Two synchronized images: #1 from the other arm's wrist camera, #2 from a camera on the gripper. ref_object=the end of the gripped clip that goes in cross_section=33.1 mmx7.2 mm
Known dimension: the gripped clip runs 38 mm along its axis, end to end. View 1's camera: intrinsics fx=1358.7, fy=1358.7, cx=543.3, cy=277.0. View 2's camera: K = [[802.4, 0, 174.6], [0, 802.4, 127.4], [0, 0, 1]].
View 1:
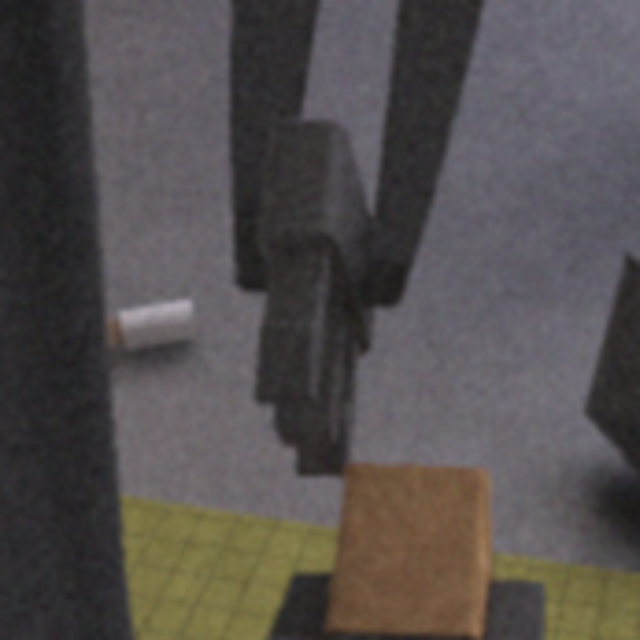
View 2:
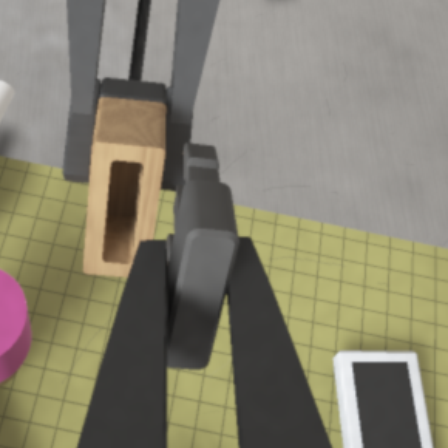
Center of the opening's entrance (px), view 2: [121, 214]
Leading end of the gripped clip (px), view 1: [304, 439]
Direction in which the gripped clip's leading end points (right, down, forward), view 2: [-0.03, -0.50, 0.86]
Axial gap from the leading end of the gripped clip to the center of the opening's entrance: 6.6 mm
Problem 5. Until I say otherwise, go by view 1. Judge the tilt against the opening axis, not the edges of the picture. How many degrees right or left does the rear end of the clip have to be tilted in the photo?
2° right.
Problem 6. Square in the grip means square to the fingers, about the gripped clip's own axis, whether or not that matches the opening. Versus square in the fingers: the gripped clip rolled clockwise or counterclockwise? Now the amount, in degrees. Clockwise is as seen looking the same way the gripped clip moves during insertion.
Clockwise, 11 deg
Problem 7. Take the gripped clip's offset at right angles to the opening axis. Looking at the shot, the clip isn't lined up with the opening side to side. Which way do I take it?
Right
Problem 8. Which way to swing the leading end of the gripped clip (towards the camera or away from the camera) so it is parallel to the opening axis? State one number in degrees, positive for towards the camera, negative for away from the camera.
4
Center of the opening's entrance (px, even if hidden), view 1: [426, 530]
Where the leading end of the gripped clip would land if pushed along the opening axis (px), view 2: [189, 179]
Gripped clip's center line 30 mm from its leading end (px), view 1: [325, 238]
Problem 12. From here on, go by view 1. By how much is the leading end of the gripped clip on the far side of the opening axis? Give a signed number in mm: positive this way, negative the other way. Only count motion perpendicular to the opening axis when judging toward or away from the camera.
-10.9
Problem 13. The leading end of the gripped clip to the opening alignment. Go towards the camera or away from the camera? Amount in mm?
Away, 10.9 mm
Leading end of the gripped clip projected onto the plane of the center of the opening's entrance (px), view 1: [297, 487]
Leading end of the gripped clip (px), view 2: [190, 196]
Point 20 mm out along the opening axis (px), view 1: [438, 397]
